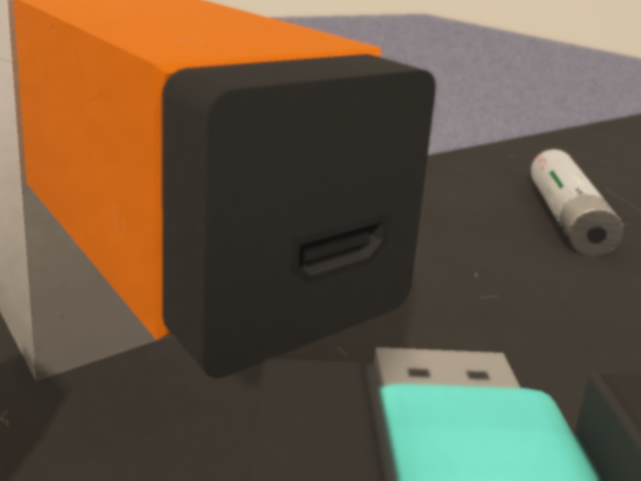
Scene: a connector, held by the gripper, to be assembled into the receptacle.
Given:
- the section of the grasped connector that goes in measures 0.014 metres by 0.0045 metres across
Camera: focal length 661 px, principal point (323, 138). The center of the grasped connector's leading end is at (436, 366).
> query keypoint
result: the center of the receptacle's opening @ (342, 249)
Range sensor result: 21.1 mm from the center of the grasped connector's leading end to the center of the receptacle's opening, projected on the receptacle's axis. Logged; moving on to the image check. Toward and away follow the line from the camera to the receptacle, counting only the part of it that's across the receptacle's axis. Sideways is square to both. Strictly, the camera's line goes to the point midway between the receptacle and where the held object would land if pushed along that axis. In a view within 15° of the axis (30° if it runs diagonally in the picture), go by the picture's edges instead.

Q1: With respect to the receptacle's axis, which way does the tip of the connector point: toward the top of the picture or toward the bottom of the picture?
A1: up
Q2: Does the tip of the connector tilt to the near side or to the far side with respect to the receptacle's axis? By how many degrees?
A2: 28 degrees to the far side
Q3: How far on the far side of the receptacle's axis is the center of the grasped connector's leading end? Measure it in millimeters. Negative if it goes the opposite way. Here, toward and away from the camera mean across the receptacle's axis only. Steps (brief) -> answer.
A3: Tip at (436, 366), receptacle at (342, 249)
Gap along the axis ≈ 21.1 mm
Pushed straight in, it lands at (319, 281)
Its miss has a component of 1.4 px to the near side
Scale that way ≈ 5.02 px/mm
Offset = 1.4 / 5.02 = 0.3 mm
Answer: -0.3
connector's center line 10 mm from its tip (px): (459, 432)
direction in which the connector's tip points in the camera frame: [-0.05, -0.30, 0.95]
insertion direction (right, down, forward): [-0.61, -0.28, 0.74]
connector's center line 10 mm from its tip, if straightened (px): (511, 421)
